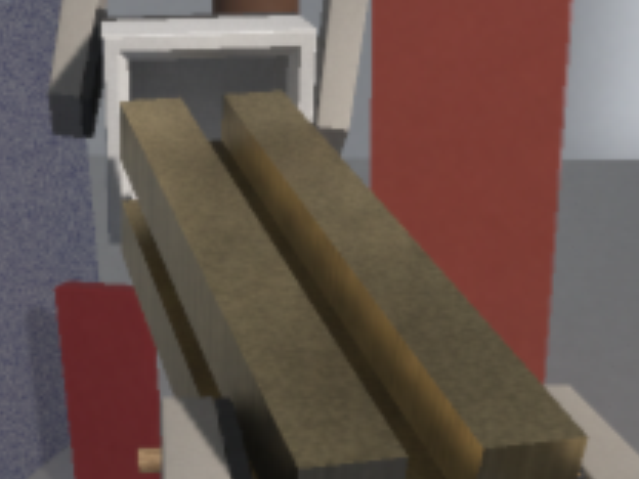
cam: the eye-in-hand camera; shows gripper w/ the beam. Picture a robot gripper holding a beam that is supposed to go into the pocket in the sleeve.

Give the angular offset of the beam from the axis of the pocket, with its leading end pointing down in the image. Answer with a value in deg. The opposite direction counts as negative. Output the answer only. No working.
-7

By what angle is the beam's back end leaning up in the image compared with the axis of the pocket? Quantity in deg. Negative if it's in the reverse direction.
-7

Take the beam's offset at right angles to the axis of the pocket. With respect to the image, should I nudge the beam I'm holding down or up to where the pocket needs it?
up

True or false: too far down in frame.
True

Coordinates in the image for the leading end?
(199, 175)

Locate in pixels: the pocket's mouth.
(208, 141)

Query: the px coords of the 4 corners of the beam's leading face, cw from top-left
(119, 101), (282, 90), (272, 242), (122, 254)

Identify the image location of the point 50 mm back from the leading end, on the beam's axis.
(270, 298)

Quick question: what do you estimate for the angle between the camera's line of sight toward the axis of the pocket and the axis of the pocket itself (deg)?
14 degrees

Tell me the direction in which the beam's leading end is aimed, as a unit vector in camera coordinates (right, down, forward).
[-0.16, -0.56, 0.82]

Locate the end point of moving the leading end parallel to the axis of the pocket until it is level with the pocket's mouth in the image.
(195, 163)

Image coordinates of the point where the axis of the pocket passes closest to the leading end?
(213, 152)

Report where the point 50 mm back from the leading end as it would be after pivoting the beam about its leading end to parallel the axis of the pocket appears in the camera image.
(227, 261)
